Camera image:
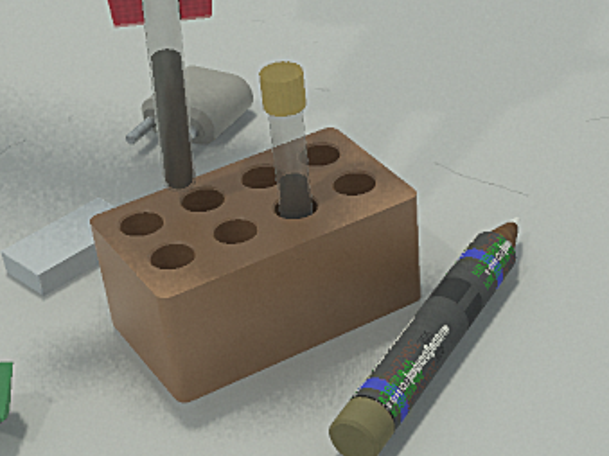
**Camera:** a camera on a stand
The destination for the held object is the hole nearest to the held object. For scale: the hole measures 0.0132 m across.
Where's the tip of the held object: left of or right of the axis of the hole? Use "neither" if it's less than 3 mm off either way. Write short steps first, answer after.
Leading end at (179, 183), hole at (202, 198)
Gap along the axis ≈ 7.0 mm
Pushed straight in, it lands at (183, 202)
Its miss has a component of 19.9 px left
Scale that way ≈ 3.25 px/mm
Offset = 19.9 / 3.25 = 6.1 mm
=> Left
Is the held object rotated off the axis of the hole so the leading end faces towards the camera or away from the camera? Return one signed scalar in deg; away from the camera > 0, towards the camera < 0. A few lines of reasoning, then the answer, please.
If it were straight, the held object would be seen about 58° from end-on
It's seen about 51° from end-on
Its back end leans 58 - 51 = 7° towards the camera, so its leading end points away from the camera
=> 7
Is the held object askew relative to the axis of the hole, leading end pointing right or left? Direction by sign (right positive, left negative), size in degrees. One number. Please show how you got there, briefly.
Leading end at (179, 183)
50 mm back along its center line: (164, 42)
If it were straight, that would be at (154, 32)
The difference has a component of 8.9 px right
At about 3.57 px/mm, that's 8.9 / 3.57 = 2.5 mm
Its back end leans asin(2.5 / 50) = 3° that way, so its leading end points left
=> -3
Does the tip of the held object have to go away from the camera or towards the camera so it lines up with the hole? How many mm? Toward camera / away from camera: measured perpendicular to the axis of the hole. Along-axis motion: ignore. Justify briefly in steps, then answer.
Leading end at (179, 183), hole at (202, 198)
Gap along the axis ≈ 7.0 mm
Pushed straight in, it lands at (183, 202)
Its miss has a component of 0.4 px towards the camera
Scale that way ≈ 1.76 px/mm
Offset = 0.4 / 1.76 = 0.2 mm
=> Away, 0.2 mm
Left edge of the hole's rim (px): (181, 202)
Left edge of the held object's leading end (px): (164, 184)
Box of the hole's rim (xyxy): [181, 187, 223, 210]
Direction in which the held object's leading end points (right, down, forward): [-0.01, 0.68, 0.73]
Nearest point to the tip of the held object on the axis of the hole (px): (199, 179)
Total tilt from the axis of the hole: 7 deg
